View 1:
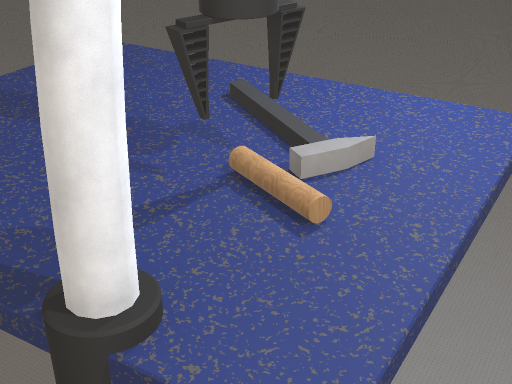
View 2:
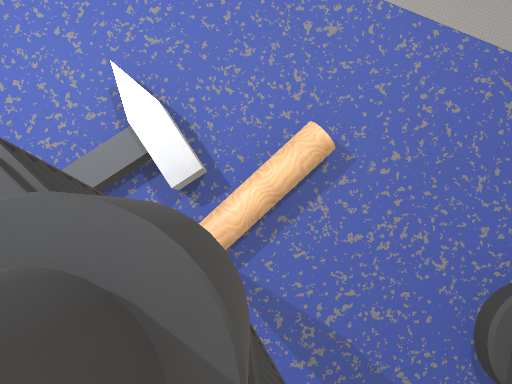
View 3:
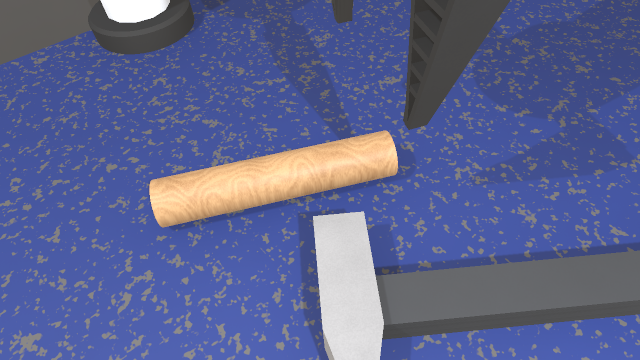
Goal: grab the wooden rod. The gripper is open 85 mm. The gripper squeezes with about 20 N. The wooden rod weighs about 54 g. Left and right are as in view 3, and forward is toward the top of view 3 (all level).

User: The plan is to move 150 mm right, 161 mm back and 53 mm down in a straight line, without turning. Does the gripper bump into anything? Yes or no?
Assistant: No
